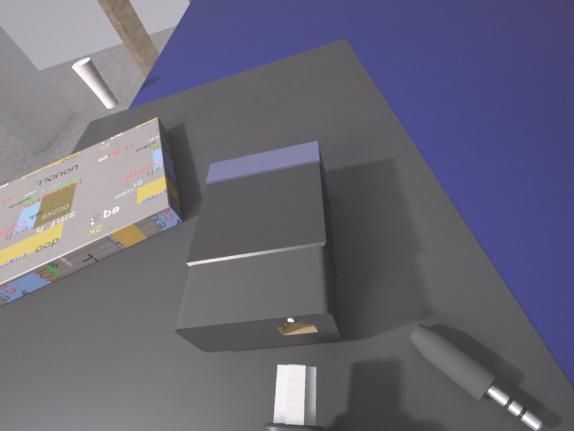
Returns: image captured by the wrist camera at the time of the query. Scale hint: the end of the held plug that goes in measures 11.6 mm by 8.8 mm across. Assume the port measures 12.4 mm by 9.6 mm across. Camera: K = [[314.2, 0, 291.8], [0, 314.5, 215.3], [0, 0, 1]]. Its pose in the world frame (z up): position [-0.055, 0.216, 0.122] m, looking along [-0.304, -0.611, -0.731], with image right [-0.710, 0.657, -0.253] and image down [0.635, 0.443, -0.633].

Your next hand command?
Tilt the held plug's tail end 3° to the right and 9° toward the viewer, pivoting on its leading end. Turn it 15° anticlockwise, as seen from its tail end. Shift the held plug 0.9 mm away from the viewer. Then guide it straight in.
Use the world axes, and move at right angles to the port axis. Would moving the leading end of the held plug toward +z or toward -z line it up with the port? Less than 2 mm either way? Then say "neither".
neither
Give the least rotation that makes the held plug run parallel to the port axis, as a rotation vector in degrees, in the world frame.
[6, -6, 6]
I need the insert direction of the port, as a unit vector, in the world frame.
[-0.68, -0.74, 0.00]
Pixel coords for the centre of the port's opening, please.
(297, 329)
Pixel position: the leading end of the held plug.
(296, 366)
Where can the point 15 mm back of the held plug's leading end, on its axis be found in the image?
(294, 424)
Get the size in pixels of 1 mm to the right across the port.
3.0
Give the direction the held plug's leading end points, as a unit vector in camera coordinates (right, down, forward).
[0.05, -0.85, 0.52]
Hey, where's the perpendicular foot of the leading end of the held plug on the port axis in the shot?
(298, 367)
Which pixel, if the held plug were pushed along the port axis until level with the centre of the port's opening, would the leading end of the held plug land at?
(296, 328)
